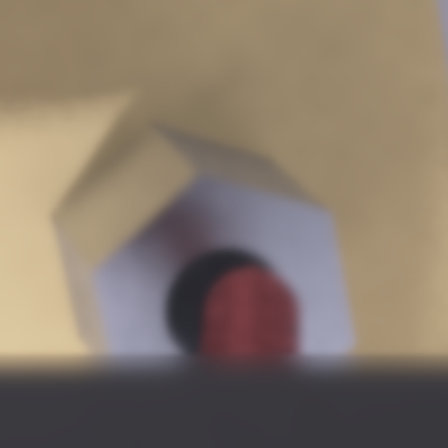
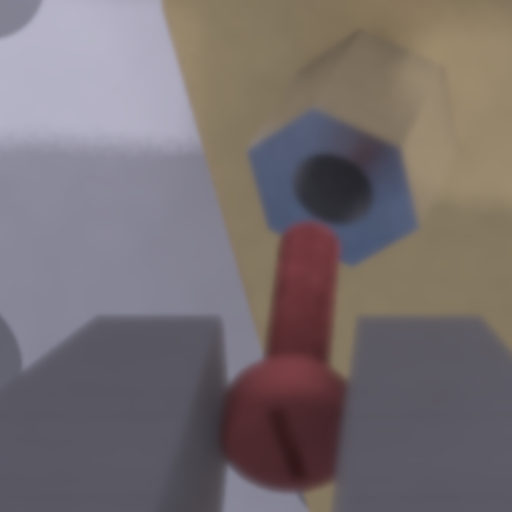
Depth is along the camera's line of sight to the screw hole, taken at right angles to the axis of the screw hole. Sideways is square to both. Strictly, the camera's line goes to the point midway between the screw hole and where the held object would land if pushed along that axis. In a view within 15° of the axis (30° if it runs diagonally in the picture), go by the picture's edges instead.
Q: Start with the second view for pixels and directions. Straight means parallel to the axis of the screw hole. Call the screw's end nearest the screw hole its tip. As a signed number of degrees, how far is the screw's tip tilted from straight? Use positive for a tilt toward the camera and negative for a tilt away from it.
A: -9°
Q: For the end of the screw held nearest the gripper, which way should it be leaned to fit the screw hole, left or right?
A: left
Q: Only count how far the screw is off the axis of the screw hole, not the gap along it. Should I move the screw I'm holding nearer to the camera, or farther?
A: I should move it nearer.
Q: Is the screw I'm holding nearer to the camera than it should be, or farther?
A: It's farther than it should be.
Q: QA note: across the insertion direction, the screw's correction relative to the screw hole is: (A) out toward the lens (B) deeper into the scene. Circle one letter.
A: A
